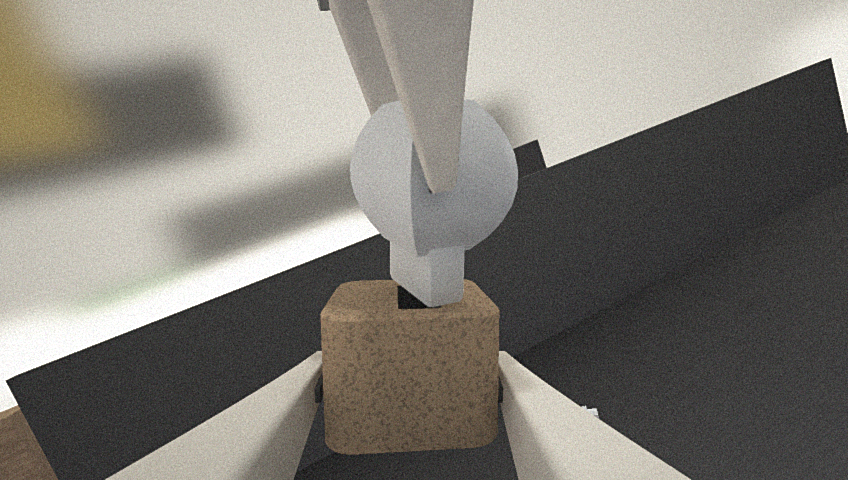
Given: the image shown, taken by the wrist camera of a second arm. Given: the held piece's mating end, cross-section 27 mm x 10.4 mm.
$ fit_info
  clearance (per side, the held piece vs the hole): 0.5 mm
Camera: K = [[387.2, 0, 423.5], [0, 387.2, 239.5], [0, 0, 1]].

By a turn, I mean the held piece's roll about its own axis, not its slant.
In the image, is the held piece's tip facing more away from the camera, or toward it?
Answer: Away
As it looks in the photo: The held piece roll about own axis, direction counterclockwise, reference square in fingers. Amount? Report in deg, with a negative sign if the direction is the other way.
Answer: 17
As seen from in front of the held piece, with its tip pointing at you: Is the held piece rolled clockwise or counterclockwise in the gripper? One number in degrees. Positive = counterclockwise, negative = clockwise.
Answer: -17
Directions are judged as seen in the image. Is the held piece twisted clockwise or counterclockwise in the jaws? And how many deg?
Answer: Counterclockwise, 17 deg
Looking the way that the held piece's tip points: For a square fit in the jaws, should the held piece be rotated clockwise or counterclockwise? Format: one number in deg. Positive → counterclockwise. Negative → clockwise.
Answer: -17
